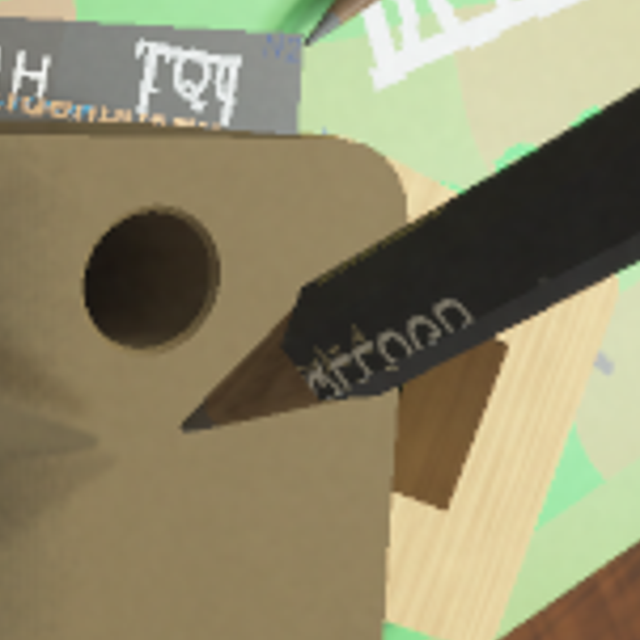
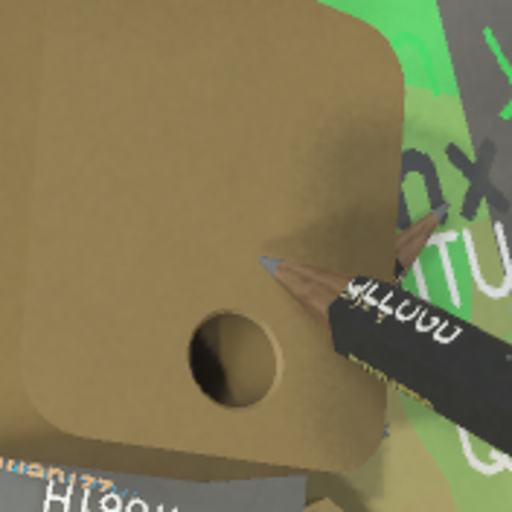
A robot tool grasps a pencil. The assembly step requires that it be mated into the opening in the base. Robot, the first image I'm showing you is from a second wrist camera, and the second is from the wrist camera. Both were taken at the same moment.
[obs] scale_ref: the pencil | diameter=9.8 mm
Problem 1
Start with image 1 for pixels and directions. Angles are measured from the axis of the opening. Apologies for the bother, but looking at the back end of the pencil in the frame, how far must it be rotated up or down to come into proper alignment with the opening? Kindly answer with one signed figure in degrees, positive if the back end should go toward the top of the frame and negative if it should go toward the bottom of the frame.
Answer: -22°
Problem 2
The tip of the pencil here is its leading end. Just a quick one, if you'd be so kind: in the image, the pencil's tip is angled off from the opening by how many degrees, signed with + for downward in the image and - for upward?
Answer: +22°
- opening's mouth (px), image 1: [152, 280]
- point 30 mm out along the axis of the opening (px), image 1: [371, 319]
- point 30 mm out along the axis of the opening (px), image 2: [387, 333]
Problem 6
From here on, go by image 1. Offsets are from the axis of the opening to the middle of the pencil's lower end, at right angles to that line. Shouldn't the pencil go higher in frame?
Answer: Yes
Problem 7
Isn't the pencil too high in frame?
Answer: No
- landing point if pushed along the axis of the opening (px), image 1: [150, 417]
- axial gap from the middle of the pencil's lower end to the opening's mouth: 5 mm
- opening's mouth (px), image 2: [236, 360]
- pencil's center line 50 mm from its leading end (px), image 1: [566, 217]
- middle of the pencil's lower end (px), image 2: [262, 259]
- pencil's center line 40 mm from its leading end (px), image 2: [458, 370]
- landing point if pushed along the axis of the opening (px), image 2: [237, 266]
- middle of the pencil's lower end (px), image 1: [186, 426]
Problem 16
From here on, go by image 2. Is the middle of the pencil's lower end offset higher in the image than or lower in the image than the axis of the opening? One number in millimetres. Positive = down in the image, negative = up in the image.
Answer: -10
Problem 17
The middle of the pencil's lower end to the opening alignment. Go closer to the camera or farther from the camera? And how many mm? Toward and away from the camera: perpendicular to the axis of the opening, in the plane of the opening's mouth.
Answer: closer, 4 mm
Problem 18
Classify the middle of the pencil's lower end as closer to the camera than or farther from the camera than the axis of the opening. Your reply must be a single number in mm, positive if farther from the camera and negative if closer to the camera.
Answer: 4
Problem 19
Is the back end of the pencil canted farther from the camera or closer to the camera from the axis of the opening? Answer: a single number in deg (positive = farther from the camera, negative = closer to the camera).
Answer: -8
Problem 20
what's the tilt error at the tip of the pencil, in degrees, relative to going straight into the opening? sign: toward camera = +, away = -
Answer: -8°
